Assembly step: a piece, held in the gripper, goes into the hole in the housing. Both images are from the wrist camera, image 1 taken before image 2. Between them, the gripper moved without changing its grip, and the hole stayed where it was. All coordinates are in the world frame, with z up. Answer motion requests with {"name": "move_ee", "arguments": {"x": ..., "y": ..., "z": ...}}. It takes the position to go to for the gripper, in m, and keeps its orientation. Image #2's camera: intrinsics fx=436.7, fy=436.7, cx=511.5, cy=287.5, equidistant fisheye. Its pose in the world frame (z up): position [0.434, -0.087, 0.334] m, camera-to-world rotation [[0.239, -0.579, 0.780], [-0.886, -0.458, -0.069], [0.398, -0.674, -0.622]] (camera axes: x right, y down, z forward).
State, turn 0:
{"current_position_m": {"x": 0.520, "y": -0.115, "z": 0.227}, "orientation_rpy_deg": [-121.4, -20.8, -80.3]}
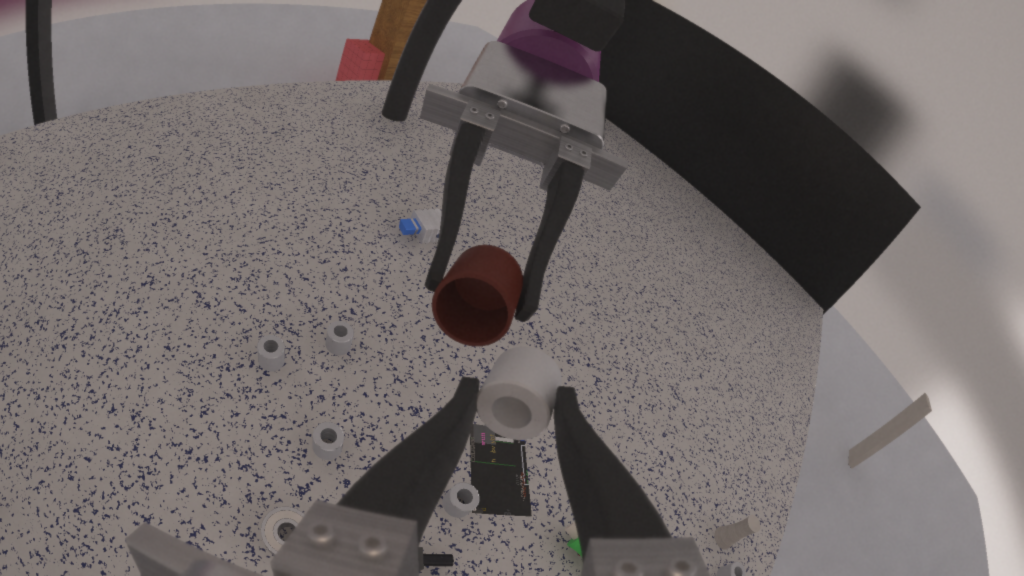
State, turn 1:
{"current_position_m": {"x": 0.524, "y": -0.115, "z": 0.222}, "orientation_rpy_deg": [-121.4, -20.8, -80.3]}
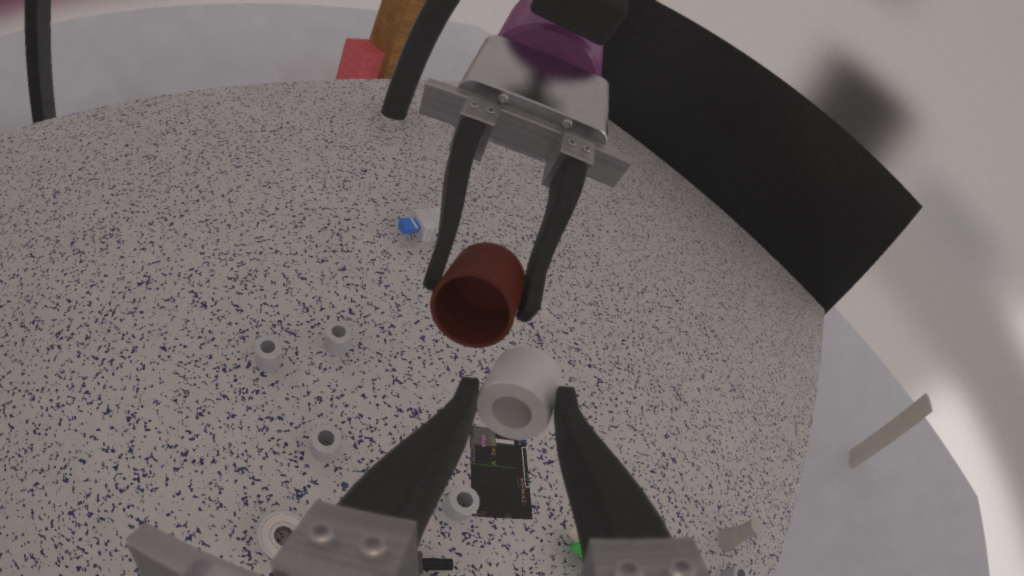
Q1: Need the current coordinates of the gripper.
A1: {"x": 0.524, "y": -0.115, "z": 0.222}

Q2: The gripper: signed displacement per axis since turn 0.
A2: {"x": 0.004, "y": 0.000, "z": -0.005}

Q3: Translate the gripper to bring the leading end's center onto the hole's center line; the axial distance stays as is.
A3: {"name": "move_ee", "arguments": {"x": 0.526, "y": -0.087, "z": 0.234}}
